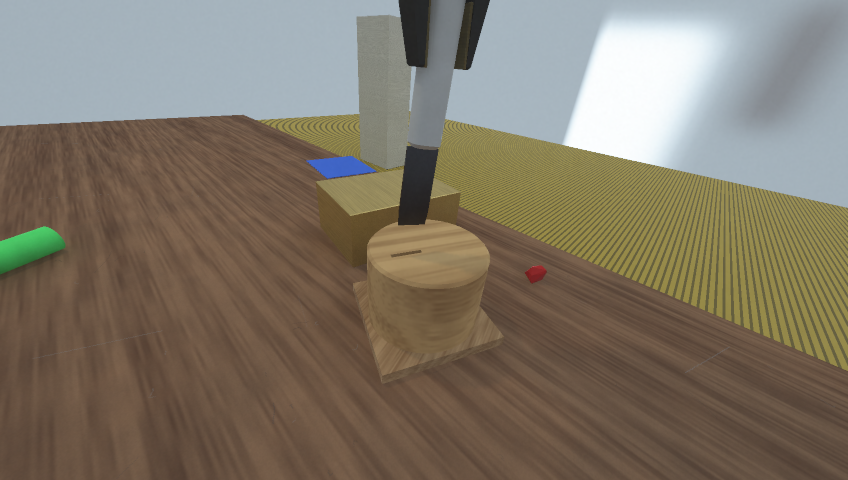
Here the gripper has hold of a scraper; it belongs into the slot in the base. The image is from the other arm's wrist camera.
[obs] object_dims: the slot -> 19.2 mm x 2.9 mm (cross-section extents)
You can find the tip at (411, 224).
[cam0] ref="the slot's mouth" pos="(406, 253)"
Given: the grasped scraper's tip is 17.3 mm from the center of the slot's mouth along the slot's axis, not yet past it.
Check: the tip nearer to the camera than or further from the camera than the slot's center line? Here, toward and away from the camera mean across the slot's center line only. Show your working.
Tip at (411, 224), slot at (406, 253)
Gap along the axis ≈ 17.3 mm
Pushed straight in, it lands at (409, 249)
Its miss has a component of 4.0 px further from the camera
Scale that way ≈ 0.92 px/mm
Offset = 4.0 / 0.92 = 4.3 mm
Answer: Further
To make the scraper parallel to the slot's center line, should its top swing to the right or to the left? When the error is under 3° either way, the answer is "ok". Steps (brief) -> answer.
Tip at (411, 224)
50 mm back along its center line: (425, 134)
If it were straight, that would be at (417, 134)
The difference has a component of 7.5 px to the right
At about 2.01 px/mm, that's 7.5 / 2.01 = 3.7 mm
Its top leans asin(3.7 / 50) = 4° that way, so its tip points to the left
Answer: Left
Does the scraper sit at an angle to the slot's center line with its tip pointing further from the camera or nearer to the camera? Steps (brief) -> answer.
If it were straight, the scraper would be seen about 62° from end-on
It's seen about 67° from end-on
Its top leans 67 - 62 = 5° further from the camera, so its tip points nearer to the camera
Answer: Nearer
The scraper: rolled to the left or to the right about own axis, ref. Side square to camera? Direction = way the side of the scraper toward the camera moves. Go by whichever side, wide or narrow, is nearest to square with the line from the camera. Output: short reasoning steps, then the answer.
Across its tip, its midline runs from (398, 225) to (424, 224)
Square to the camera, that would run from (397, 222) to (425, 226)
So it's rolled about 26° to the right
Answer: Right
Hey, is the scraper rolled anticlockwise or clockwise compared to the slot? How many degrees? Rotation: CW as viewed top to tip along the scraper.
Anticlockwise, 1°
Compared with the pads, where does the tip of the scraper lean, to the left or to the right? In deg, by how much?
Left, 8°
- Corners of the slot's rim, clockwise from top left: (390, 254), (420, 249), (422, 252), (391, 257)
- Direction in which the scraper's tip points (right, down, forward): [-0.15, 0.90, 0.42]
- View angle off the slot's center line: 56°
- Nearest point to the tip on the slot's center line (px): (408, 228)
